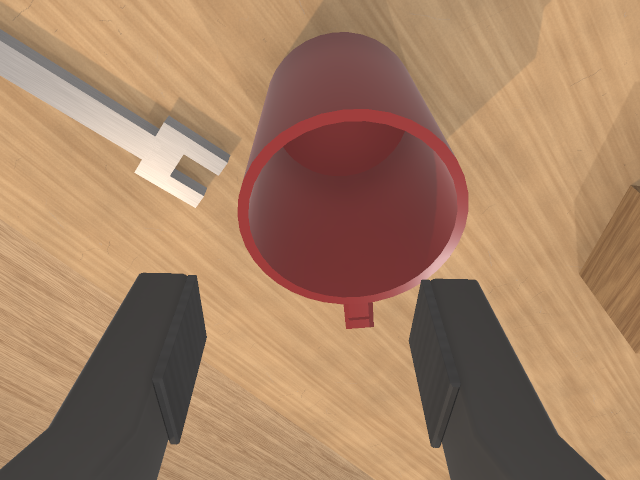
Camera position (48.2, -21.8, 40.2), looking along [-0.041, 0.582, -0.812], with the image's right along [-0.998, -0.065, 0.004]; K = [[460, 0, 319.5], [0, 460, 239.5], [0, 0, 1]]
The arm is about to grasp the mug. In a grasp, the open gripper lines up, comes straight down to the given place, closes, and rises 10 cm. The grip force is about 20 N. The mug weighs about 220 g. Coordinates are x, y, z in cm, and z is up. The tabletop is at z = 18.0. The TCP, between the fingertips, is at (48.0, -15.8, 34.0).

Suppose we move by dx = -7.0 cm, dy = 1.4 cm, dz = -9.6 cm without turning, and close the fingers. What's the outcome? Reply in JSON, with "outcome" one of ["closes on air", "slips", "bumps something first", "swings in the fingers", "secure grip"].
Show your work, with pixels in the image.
Open fingertips: (444, 161) and (547, 164)
Their height above the table: 6.4 cm
Way in: a finger hits the mug at (462, 226).
Answer: {"outcome": "bumps something first"}
